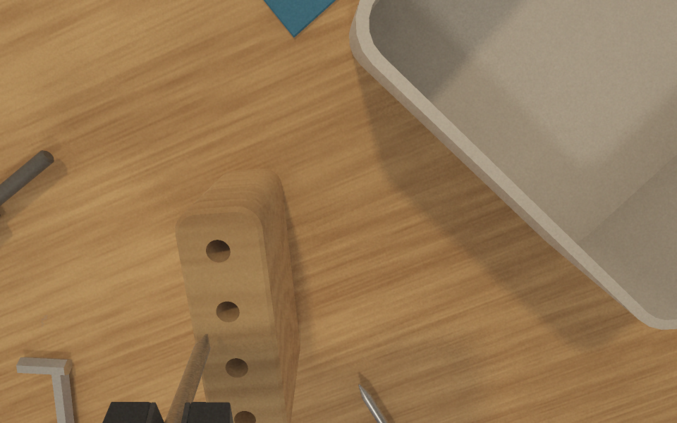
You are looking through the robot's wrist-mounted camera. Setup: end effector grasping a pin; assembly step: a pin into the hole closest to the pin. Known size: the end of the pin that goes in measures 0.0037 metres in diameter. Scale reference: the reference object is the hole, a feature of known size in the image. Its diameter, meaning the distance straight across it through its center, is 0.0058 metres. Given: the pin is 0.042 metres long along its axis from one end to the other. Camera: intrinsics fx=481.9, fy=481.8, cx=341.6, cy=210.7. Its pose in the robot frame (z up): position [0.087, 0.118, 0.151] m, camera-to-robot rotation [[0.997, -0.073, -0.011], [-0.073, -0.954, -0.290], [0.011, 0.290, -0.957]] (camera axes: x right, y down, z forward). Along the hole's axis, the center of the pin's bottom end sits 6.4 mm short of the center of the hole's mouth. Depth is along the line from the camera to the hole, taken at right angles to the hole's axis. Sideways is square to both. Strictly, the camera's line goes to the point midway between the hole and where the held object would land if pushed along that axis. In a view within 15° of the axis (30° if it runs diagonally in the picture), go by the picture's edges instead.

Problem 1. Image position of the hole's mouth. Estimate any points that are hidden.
(227, 311)
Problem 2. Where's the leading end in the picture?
(206, 334)
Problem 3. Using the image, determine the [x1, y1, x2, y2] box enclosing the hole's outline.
[216, 301, 239, 322]
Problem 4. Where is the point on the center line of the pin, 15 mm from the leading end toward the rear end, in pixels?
(192, 374)
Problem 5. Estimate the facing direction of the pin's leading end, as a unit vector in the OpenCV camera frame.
[-0.07, -0.30, 0.95]
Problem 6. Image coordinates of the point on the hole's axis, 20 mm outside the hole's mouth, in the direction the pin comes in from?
(206, 359)
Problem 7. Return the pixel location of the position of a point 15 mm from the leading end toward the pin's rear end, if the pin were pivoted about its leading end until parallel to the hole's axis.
(188, 373)
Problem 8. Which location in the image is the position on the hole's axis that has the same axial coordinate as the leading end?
(221, 325)
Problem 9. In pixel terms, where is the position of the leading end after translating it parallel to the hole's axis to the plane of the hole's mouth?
(213, 321)
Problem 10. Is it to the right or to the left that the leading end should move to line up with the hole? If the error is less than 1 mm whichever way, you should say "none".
right
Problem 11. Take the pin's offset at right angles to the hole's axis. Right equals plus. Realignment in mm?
2.3 mm
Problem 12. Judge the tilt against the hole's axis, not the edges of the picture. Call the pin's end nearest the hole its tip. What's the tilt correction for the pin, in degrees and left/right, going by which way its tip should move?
3.4° right
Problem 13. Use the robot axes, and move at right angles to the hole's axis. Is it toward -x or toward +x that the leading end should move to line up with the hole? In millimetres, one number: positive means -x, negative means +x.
-3.9
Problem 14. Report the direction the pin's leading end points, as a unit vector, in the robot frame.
[-0.06, 0.01, -1.00]
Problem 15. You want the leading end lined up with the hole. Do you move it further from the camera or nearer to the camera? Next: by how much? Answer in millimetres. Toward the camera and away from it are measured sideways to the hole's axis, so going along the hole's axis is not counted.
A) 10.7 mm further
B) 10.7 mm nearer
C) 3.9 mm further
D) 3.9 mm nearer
D
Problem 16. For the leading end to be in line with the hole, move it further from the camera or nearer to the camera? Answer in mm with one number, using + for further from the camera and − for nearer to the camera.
-3.9
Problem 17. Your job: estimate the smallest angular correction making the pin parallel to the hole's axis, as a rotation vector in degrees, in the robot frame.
[-1, -3, 0]
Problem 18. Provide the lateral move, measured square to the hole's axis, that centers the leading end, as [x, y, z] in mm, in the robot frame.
[3.9, 2.2, 0.0]
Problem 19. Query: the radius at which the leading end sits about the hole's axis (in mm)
4.5
